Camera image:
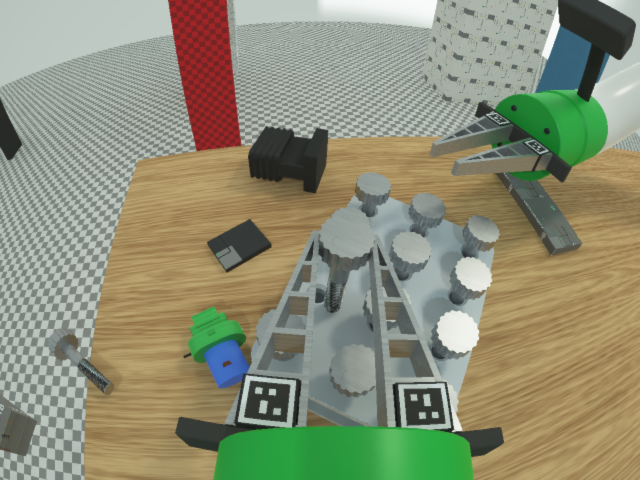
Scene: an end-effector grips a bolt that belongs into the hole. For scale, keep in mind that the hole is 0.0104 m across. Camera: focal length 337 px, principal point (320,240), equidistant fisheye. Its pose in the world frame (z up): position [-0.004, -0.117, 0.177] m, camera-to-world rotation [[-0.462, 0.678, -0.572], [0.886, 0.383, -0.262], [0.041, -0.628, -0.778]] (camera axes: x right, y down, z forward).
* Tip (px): (332,305)
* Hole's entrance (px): (317,294)
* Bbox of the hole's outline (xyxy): [308, 286, 326, 301]
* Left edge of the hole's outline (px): (308,293)
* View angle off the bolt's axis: 28°
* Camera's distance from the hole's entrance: 20.0 cm
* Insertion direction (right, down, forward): [-0.04, 0.63, 0.78]
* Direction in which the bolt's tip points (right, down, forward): [-0.07, 0.63, 0.78]
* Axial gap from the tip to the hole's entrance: 2.8 mm
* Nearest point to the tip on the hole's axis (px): (317,291)
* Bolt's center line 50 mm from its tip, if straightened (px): (339,253)
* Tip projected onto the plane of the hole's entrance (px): (331,307)
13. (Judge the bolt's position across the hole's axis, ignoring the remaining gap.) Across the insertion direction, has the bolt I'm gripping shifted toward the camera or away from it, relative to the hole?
It has shifted toward the camera.
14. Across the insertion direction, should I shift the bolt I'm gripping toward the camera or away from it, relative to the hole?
I should shift it away from the camera.
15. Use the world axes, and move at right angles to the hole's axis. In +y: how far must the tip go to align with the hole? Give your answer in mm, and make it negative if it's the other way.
-11.5
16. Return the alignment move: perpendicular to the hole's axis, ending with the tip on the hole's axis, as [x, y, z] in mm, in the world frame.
[-4.4, -11.5, 0.0]
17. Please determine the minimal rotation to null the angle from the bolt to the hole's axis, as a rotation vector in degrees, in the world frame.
[2, 1, 0]
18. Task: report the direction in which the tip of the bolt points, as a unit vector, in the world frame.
[0.01, -0.03, -1.00]
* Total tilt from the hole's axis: 2°
